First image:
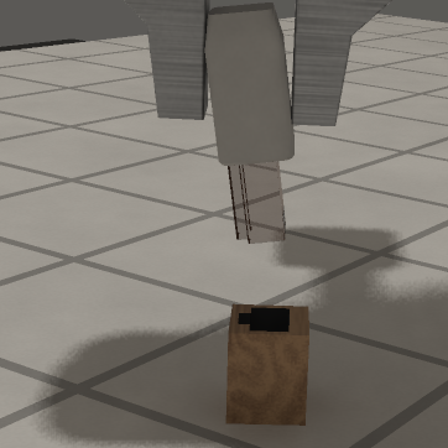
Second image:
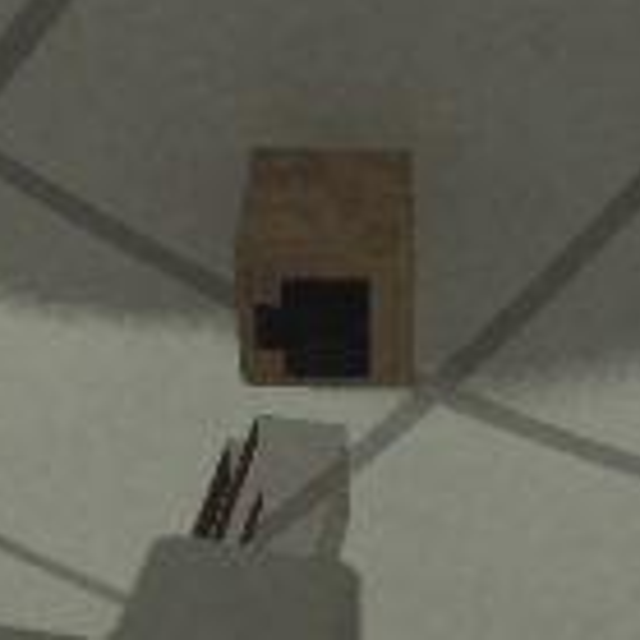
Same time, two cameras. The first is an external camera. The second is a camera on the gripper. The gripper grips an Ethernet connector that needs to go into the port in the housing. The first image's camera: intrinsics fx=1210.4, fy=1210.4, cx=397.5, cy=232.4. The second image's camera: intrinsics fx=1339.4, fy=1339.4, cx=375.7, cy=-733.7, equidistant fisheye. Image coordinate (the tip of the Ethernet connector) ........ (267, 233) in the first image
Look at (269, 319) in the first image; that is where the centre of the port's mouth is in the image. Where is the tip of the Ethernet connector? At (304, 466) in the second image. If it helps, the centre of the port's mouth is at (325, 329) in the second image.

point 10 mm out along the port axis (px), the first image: (271, 268)
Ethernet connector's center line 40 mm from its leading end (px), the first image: (241, 13)
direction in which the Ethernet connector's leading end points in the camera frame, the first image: [0.08, 0.96, 0.28]
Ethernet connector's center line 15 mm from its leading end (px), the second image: (260, 609)
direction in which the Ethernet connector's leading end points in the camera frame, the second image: [0.15, 0.06, 0.99]
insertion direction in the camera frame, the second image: [0.00, 0.05, 1.00]
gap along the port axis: 17 mm
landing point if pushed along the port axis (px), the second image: (313, 329)
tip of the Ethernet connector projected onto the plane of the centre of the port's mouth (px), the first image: (264, 319)
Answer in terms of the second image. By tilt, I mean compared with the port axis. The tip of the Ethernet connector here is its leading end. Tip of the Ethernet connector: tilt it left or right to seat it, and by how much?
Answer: Left by 8°
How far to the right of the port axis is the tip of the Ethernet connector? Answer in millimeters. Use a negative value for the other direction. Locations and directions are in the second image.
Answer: -1
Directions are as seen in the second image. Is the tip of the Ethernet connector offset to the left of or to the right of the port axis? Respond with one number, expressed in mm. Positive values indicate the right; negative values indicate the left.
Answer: -1
